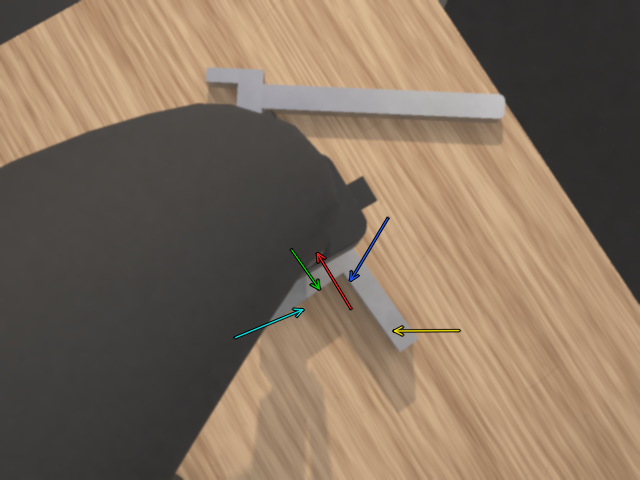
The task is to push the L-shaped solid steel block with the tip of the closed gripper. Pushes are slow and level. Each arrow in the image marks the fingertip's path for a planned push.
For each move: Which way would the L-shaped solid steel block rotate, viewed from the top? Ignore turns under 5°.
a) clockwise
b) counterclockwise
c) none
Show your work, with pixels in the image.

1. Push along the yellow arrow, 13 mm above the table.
Center of mass: [341, 293]
Path: [459, 330] to [394, 330]
Looking along the push, its line passes 32 mm left of the center of mass.
Pushing on the left turns it clockwise.
Answer: a
